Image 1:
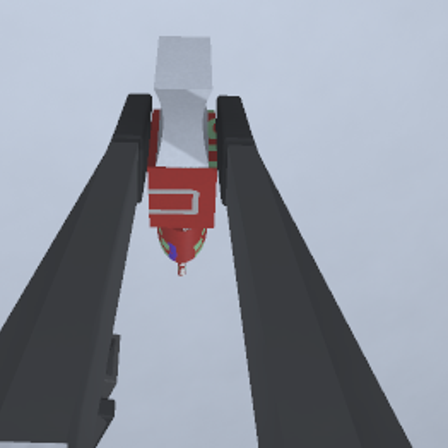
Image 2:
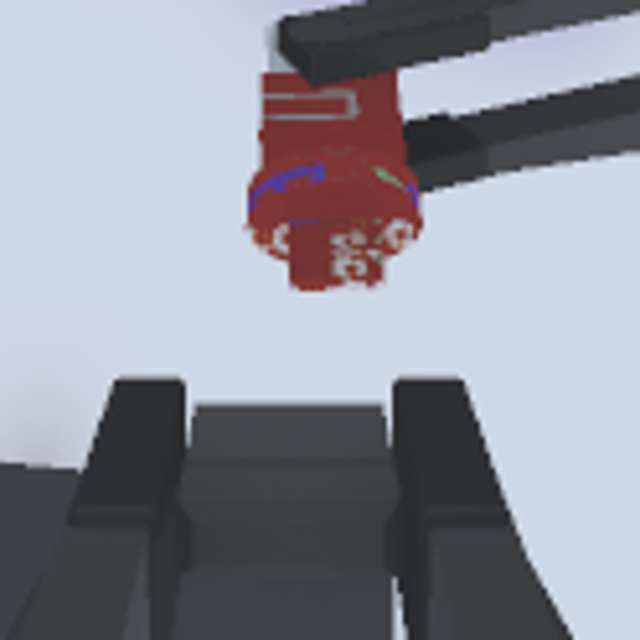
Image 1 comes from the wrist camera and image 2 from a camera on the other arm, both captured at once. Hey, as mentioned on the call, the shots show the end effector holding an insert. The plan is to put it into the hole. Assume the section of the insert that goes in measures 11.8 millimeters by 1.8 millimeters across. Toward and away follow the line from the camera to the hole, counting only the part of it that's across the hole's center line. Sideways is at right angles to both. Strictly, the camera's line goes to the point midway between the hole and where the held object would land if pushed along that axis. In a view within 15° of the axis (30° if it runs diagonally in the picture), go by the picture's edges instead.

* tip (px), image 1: [181, 257]
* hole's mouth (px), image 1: [110, 356]
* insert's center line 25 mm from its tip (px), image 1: [182, 192]
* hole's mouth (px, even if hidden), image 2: [289, 433]
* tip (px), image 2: [336, 283]
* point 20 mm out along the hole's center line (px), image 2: [289, 365]
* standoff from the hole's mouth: 63.3 mm
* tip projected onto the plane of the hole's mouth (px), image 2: [357, 461]
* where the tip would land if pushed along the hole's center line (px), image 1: [116, 375]
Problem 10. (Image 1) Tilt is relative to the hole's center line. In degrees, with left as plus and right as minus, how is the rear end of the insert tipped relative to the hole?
+17°
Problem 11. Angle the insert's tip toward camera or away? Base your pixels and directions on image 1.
toward
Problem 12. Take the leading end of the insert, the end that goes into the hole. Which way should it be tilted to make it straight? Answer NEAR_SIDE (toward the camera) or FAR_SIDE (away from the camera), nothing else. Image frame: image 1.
NEAR_SIDE
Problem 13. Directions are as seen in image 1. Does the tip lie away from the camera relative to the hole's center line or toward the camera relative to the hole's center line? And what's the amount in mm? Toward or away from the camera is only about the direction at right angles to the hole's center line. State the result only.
4.2 mm toward
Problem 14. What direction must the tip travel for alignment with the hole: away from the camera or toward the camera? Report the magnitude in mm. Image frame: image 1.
4.2 mm away
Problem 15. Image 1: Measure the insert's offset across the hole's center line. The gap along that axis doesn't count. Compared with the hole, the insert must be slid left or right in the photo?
Left
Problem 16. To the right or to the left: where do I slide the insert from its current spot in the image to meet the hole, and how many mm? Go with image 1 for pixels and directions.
To the left, 4.6 mm
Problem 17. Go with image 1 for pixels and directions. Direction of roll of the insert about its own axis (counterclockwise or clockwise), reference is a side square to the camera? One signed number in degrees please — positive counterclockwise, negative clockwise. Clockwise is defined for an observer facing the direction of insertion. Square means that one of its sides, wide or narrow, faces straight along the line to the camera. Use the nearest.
-1
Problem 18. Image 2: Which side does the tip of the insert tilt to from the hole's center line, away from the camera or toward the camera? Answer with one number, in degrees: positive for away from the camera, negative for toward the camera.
+19
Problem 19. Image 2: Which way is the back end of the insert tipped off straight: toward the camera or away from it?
The back end is tipped toward the camera.
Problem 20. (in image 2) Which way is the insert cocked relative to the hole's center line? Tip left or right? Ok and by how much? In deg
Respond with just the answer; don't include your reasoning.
1 degree left
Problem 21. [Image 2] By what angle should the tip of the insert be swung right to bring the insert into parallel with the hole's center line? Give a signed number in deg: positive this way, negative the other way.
+1
